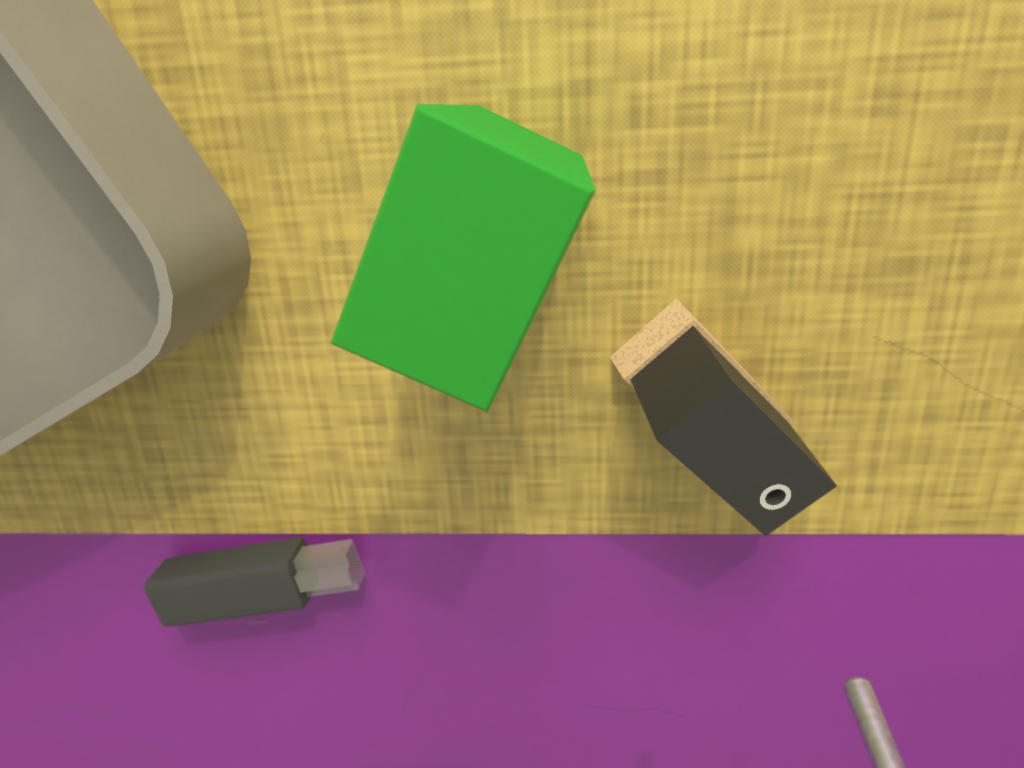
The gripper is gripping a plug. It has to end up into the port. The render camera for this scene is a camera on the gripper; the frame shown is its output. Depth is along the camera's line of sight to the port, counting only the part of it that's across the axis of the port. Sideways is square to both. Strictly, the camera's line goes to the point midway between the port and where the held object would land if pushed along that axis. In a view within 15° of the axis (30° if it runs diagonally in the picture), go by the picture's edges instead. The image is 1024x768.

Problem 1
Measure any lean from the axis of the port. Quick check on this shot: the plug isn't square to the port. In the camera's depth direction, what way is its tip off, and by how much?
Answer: Toward the camera, 7°

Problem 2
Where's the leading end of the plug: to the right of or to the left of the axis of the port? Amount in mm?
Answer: left, 5 mm

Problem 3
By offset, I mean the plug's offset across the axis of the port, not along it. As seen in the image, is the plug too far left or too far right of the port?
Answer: Too far left

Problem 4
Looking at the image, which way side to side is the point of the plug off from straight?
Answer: Right

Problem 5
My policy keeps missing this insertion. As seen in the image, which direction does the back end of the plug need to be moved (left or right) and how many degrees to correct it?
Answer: Right, 8 degrees

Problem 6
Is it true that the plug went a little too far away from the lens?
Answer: No

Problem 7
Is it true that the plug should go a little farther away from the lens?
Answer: Yes

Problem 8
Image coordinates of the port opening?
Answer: [775, 497]

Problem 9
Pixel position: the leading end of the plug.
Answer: [854, 681]

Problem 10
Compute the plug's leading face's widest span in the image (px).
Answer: 19 px

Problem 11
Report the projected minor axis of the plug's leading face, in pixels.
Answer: 8 px

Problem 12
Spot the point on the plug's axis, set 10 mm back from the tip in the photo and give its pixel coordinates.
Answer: [882, 750]

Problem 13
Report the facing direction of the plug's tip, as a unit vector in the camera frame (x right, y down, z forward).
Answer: [0.00, -0.64, 0.77]

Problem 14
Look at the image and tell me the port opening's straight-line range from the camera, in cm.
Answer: 15.5 cm

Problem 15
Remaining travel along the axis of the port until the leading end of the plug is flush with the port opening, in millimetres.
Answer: 44 mm

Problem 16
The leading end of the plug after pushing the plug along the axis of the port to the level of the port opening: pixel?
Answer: [749, 497]

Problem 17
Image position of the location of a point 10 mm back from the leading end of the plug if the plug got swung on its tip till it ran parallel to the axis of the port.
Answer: [890, 743]
